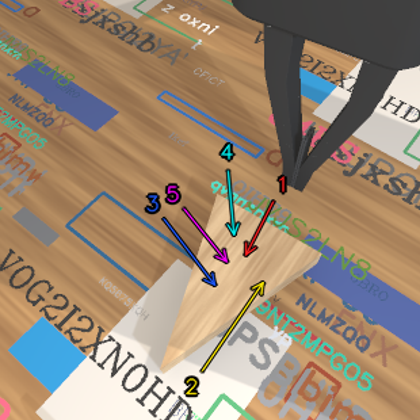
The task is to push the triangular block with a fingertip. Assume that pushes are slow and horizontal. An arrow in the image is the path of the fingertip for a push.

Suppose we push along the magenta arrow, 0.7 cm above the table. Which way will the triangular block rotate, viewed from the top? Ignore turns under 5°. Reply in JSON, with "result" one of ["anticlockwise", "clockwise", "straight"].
{"result": "clockwise"}
